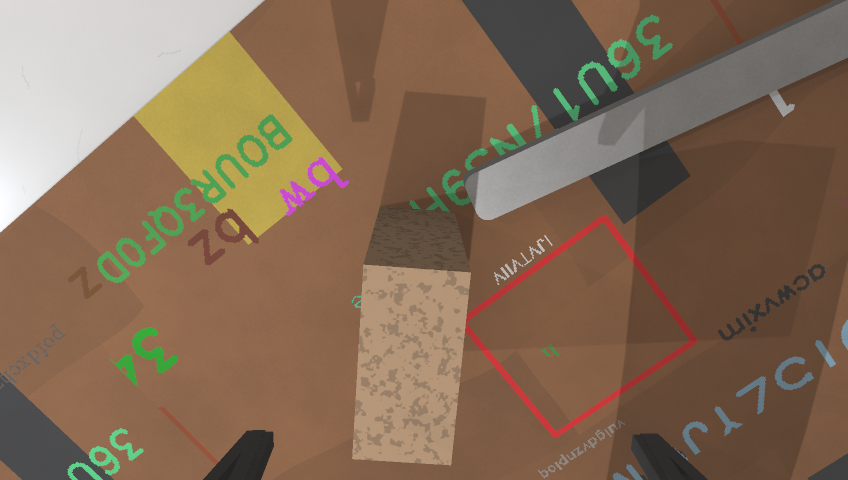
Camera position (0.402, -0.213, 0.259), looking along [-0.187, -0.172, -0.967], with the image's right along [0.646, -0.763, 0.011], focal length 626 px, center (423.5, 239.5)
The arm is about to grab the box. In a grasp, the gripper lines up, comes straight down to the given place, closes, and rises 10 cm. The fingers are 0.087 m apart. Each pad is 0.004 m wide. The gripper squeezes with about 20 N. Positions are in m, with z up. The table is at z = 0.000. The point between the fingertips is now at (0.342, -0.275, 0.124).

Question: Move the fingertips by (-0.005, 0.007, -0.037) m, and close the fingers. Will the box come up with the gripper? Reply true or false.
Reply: false

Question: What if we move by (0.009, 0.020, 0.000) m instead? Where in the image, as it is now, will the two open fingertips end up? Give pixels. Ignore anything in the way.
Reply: (230, 362) and (600, 366)

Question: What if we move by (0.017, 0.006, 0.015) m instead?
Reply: (283, 409) and (691, 412)

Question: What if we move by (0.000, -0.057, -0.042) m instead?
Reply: (443, 464) and (710, 466)

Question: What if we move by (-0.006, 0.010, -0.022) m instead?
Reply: (250, 389) and (565, 392)

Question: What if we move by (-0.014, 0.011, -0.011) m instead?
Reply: (215, 428) and (549, 431)
